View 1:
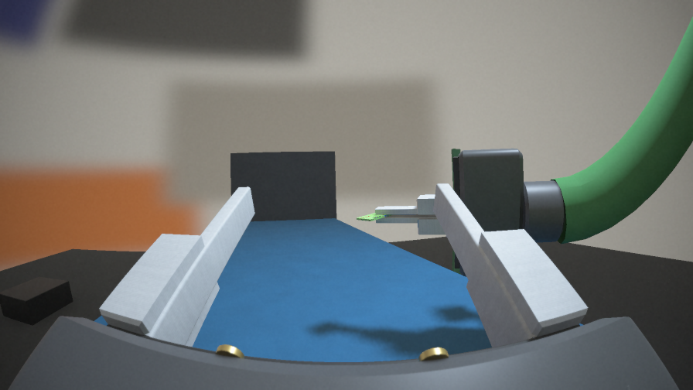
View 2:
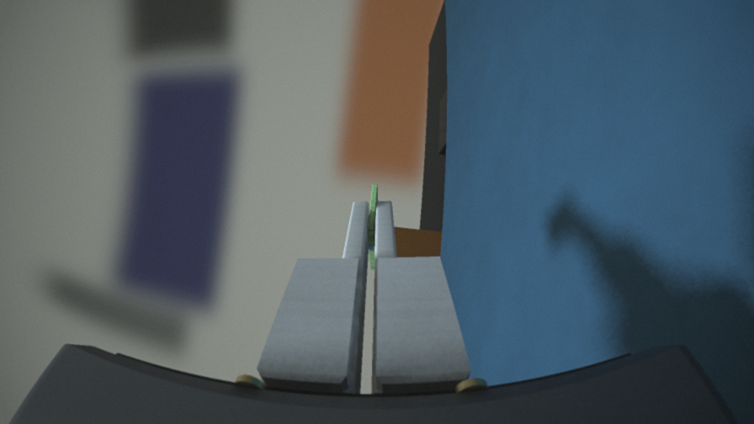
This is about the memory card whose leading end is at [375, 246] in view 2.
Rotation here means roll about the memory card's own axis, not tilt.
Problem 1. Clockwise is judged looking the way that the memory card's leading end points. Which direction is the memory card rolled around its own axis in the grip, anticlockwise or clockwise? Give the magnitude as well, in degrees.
4° clockwise
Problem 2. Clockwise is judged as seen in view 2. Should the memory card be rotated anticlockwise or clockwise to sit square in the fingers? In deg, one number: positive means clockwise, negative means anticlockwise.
-4
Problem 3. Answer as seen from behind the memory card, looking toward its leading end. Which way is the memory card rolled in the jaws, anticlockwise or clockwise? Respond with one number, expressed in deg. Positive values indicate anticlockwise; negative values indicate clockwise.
-4
